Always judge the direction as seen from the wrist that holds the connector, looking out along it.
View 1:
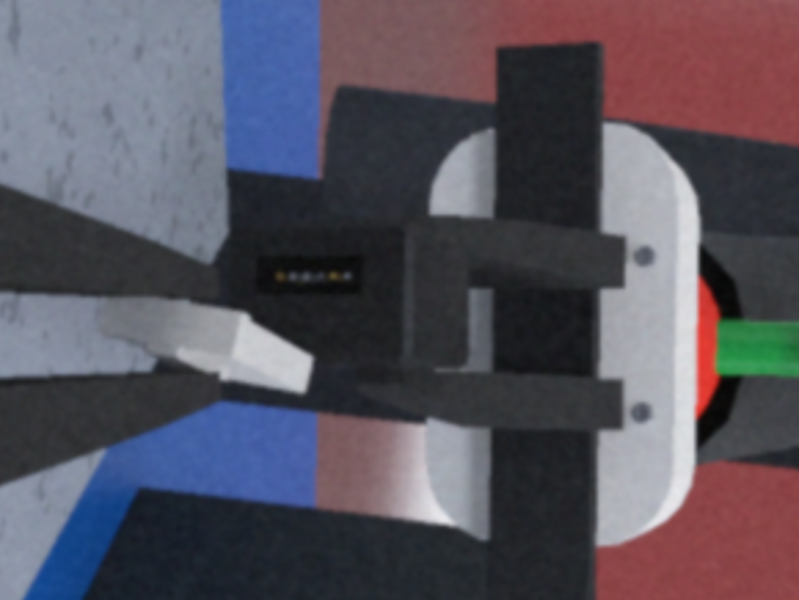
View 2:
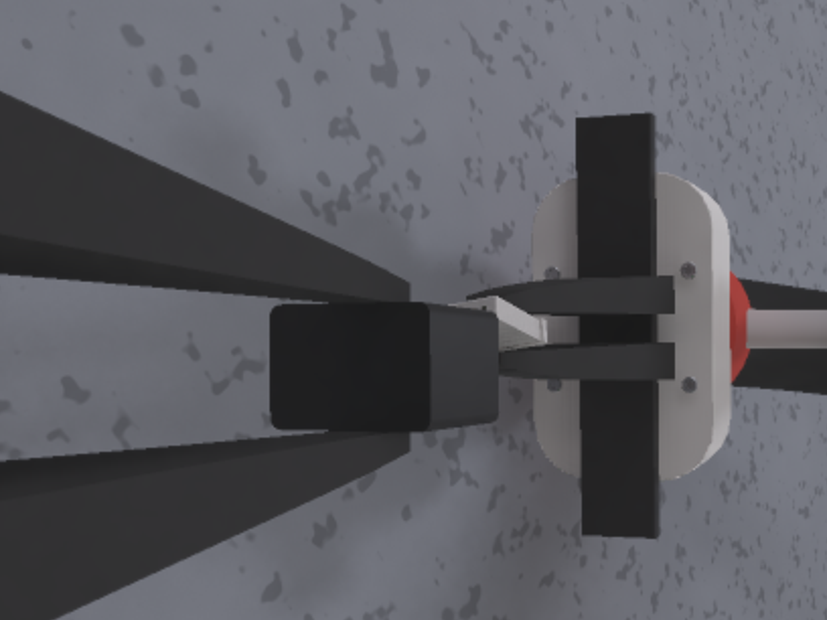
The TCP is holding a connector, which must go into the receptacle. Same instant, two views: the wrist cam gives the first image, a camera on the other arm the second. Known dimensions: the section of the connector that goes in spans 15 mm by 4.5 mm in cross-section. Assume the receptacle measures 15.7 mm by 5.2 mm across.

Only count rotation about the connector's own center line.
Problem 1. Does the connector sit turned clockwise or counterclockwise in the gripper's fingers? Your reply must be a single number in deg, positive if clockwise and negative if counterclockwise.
+9.3
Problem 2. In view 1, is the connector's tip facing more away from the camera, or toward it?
Away
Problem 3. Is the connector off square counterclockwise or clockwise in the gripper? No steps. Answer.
Clockwise
